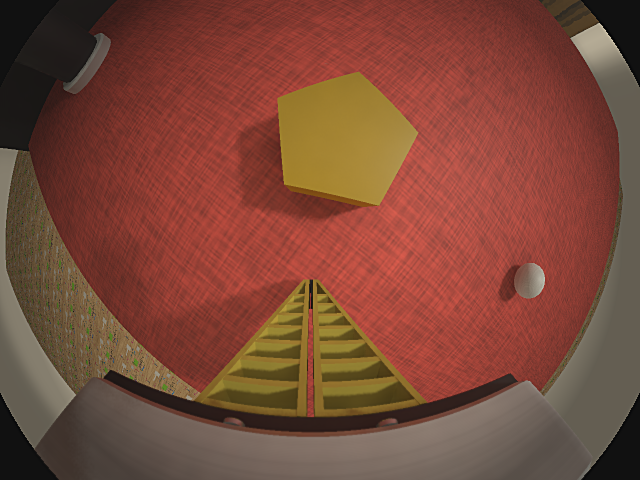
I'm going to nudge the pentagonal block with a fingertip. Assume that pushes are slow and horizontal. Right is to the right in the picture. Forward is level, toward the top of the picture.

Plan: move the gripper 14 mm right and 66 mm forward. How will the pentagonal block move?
It slides along with almost no turn.

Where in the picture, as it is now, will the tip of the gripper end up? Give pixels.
(334, 176)

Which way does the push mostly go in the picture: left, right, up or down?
up

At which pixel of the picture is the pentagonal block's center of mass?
(341, 142)

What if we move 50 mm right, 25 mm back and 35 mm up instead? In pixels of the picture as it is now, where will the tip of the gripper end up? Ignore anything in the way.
(404, 345)
